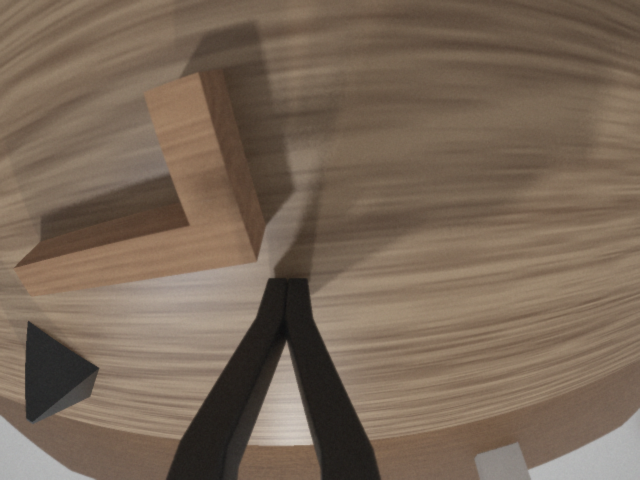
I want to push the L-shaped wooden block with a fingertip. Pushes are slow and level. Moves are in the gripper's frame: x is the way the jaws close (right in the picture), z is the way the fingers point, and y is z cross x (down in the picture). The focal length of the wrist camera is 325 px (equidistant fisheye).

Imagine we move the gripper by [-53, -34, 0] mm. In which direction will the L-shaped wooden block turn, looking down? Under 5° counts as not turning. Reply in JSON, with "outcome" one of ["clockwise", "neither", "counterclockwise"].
{"outcome": "counterclockwise"}
